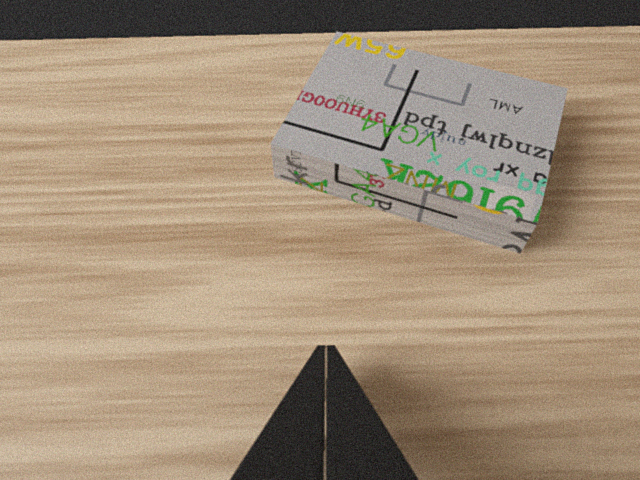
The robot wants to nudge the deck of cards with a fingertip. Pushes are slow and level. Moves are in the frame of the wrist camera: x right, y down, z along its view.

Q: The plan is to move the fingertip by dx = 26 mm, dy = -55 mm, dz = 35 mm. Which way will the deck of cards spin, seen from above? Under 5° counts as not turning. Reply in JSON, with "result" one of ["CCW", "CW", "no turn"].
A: {"result": "no turn"}

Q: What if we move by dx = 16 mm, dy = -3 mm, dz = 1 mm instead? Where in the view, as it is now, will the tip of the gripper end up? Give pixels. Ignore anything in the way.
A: (386, 352)

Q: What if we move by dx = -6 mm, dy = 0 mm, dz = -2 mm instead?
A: (302, 368)
